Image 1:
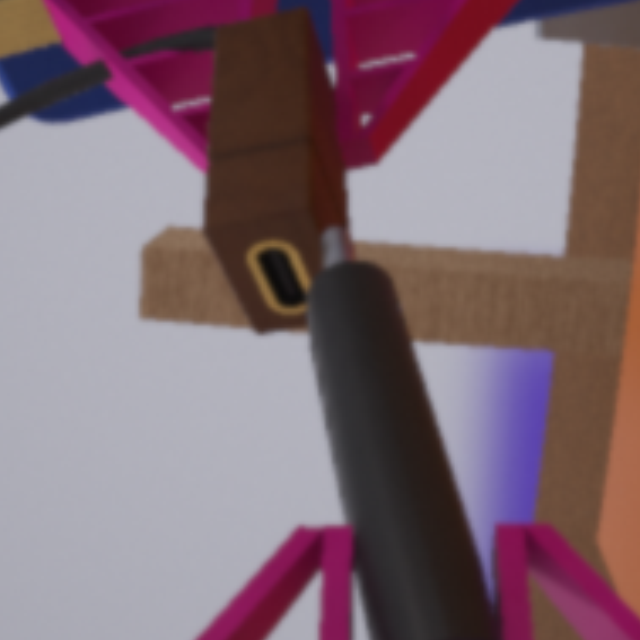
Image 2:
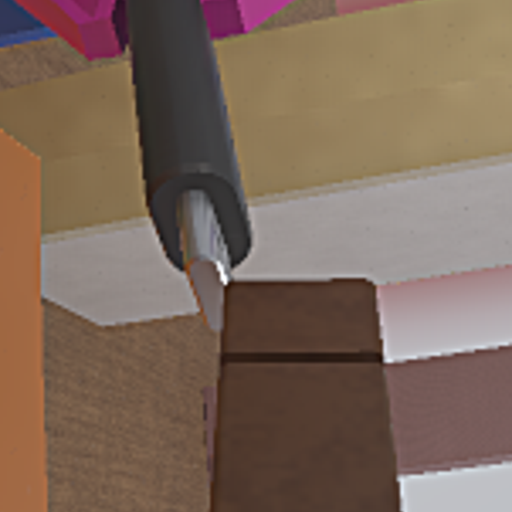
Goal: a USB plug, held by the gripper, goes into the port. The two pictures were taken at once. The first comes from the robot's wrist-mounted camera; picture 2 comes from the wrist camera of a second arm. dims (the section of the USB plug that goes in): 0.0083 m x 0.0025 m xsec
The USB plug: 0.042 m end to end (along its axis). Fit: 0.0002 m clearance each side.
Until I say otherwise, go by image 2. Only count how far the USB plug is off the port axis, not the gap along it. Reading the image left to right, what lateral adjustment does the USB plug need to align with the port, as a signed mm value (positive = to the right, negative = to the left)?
+6 mm

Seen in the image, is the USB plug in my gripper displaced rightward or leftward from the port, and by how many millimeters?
Leftward, 6 mm

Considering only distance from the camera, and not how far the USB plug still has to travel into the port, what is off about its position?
It is too close to the camera

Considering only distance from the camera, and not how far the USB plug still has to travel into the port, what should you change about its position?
Move it farther from the camera

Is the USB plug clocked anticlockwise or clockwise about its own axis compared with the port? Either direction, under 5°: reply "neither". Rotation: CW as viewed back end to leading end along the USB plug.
clockwise

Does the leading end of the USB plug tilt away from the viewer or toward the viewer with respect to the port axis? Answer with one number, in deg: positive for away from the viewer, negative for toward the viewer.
12

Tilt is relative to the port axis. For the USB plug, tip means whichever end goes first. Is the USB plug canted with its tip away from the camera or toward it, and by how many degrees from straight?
Tip away from the camera, 12°

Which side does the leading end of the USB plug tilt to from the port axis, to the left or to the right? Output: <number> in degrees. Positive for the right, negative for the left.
10

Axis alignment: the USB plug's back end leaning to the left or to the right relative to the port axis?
left
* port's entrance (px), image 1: x=282, y=278
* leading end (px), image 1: x=338, y=266
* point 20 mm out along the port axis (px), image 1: x=284, y=477
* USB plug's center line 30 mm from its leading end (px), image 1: x=408, y=541
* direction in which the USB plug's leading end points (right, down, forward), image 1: [-0.16, -0.51, 0.85]
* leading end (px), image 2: x=213, y=296
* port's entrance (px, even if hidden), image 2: x=298, y=368
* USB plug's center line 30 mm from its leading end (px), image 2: x=173, y=47
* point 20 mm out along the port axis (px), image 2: x=295, y=217
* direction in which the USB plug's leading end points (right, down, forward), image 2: [0.16, 0.70, -0.69]
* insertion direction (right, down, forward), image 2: [0.00, 0.54, -0.84]
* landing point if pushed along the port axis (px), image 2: x=210, y=324
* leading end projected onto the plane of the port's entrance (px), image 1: x=337, y=237

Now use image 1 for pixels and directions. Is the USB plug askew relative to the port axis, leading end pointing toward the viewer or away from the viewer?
away

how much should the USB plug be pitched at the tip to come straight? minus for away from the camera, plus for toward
+15°
